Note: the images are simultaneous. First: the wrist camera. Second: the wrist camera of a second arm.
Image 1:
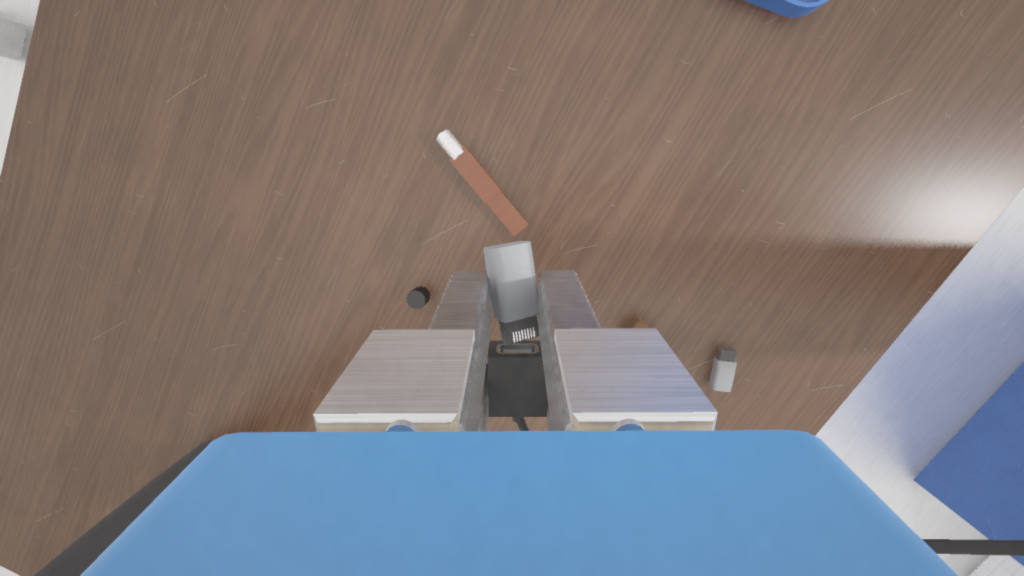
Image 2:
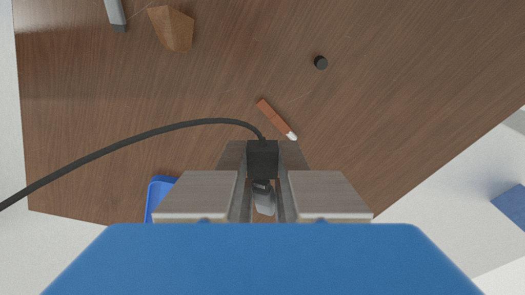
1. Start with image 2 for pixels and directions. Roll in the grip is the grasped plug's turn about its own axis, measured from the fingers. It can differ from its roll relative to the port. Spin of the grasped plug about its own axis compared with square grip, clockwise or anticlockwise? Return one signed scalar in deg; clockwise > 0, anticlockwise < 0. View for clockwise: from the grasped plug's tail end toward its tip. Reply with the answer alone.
-24.6

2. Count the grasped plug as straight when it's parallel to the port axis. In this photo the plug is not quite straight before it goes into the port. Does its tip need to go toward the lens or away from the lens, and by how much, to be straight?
Away from the lens, 4.8°

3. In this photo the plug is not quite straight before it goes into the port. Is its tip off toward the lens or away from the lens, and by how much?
Toward the lens, 4.8°

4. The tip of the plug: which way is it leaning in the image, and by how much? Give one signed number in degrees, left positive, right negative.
8.0°

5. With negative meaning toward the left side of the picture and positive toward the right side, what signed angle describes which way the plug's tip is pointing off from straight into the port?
-8.0°

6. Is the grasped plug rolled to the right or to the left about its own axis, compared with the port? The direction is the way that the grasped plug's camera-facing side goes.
left

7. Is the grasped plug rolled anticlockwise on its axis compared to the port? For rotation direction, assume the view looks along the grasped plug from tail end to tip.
yes

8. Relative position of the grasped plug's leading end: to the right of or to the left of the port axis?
left

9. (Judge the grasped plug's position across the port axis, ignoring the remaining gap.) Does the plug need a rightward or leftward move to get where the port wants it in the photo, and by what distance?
Rightward, 1.2 mm

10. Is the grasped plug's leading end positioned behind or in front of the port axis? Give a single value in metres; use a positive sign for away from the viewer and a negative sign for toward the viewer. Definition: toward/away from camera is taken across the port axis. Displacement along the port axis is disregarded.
-0.0032
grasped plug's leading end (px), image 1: [520, 338]
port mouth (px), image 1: [517, 348]
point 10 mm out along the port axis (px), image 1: [517, 323]
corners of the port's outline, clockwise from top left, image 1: [499, 344], [535, 344], [536, 352], [498, 352]
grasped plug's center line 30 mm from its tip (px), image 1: [508, 256]
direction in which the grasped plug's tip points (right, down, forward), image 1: [0.15, 0.97, 0.19]
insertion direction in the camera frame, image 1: [0.01, 0.96, 0.28]
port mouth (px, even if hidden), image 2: [262, 172]
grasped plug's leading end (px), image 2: [260, 181]
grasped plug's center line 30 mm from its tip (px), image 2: [266, 205]
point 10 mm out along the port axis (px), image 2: [262, 182]
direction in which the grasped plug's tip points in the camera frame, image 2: [-0.14, -0.78, -0.61]
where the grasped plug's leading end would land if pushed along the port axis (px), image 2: [260, 175]
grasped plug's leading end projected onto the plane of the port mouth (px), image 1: [520, 352]
